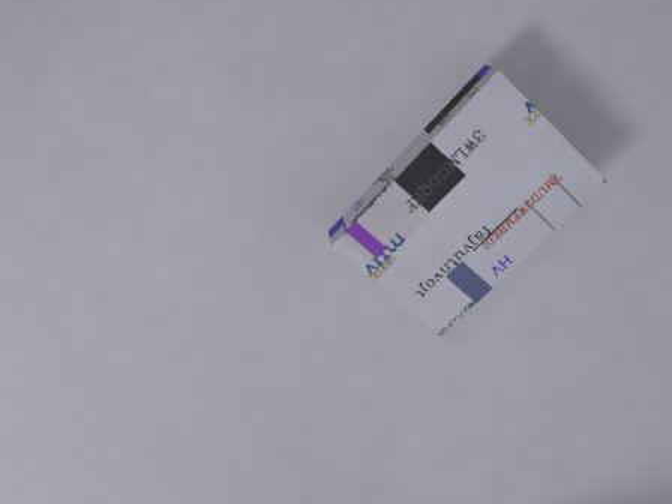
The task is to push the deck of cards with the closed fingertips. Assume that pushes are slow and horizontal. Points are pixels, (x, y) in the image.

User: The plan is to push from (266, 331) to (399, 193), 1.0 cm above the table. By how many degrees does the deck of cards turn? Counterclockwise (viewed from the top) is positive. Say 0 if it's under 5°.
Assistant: -27
